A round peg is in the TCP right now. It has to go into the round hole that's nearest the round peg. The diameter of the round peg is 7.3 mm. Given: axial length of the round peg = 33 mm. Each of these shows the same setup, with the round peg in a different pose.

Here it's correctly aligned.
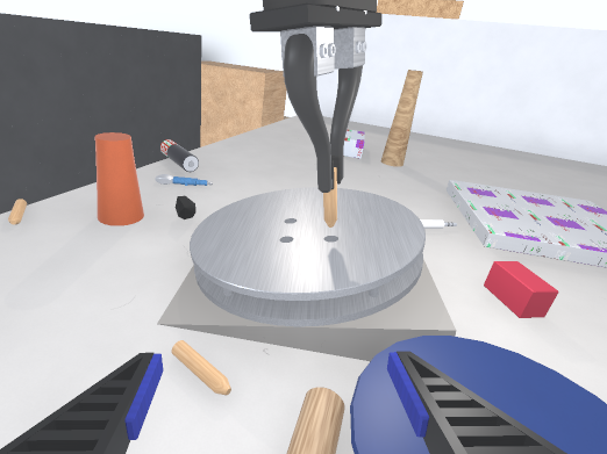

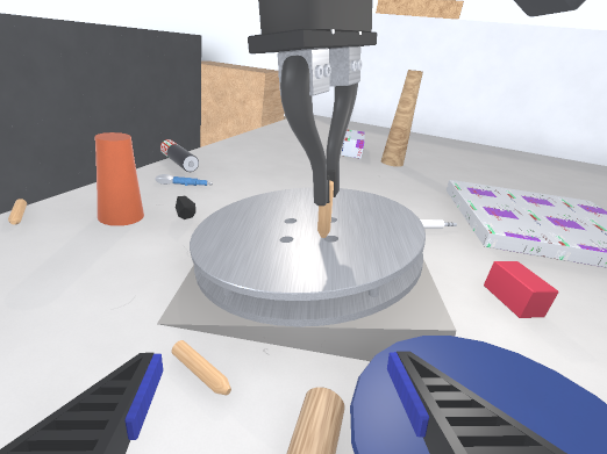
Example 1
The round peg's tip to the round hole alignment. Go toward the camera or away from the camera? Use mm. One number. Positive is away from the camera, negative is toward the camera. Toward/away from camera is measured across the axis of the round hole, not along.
-2.1
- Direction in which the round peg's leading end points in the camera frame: [0.01, 0.87, 0.49]

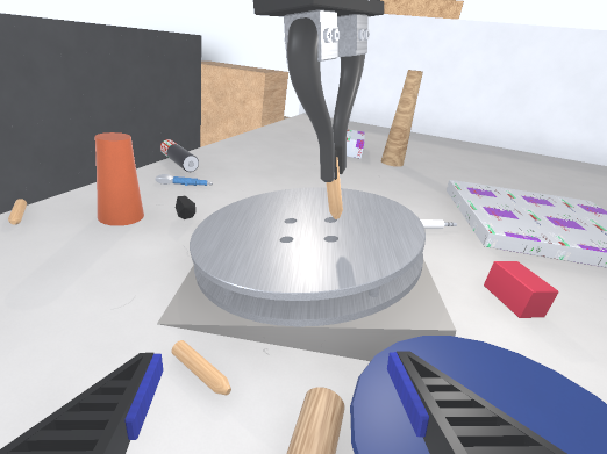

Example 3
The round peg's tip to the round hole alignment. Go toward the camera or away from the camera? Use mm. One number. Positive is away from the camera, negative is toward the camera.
0.7
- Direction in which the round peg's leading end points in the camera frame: [0.16, 0.92, 0.36]

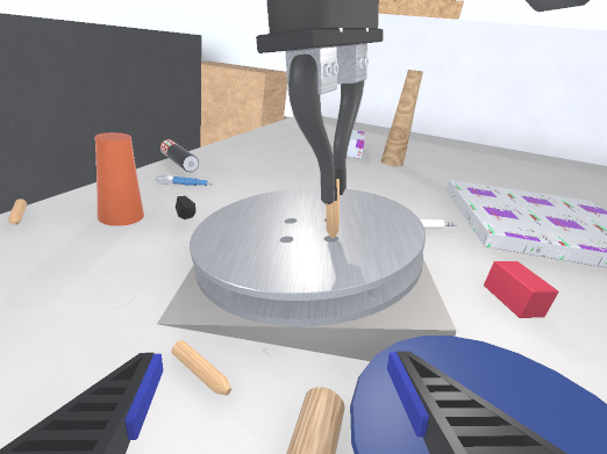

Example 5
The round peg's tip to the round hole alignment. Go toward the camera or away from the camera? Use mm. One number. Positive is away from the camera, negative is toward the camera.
-1.1
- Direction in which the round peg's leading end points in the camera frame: [0.07, 0.92, 0.39]

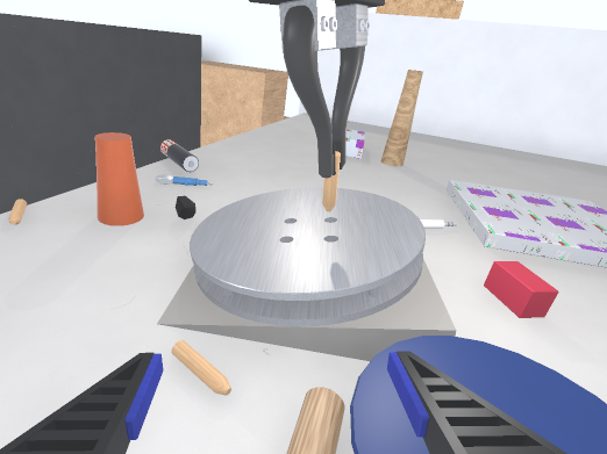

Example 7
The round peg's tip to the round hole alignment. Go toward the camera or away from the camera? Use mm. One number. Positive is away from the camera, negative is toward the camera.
-0.8
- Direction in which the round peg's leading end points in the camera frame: [0.02, 0.82, 0.57]

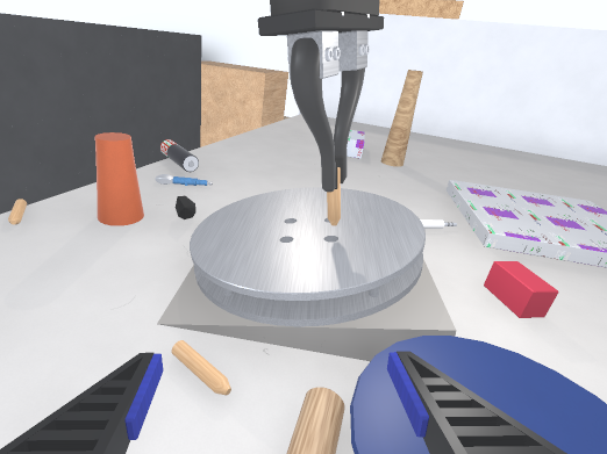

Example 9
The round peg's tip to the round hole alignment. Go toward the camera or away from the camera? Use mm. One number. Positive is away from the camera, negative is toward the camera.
-4.6
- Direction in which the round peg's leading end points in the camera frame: [0.09, 0.90, 0.43]

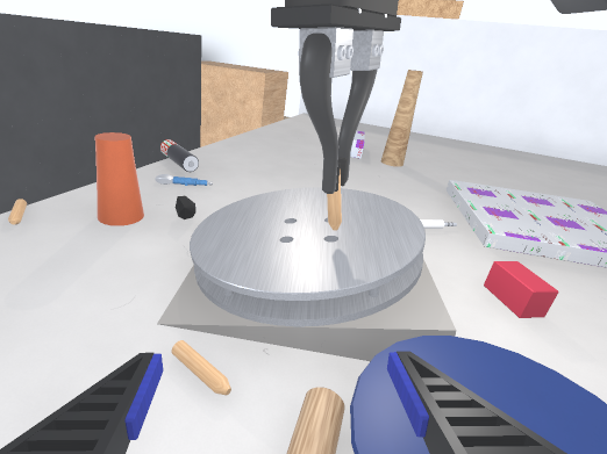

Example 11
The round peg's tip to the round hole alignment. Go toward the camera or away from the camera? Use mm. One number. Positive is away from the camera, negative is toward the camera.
2.5
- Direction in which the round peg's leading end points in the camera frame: [0.09, 0.93, 0.34]

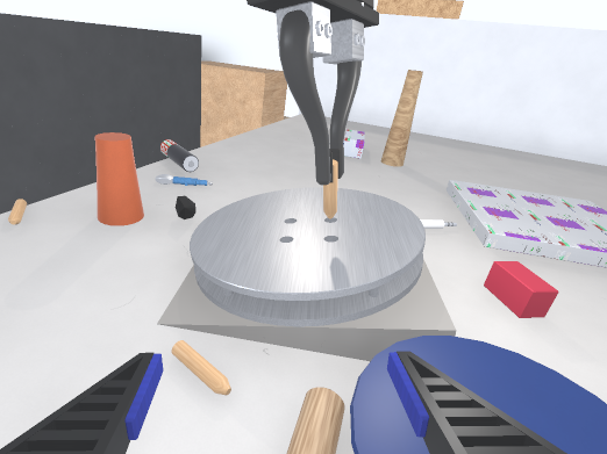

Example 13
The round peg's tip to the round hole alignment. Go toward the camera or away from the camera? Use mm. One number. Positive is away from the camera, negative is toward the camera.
0.1
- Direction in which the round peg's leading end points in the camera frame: [0.10, 0.79, 0.60]
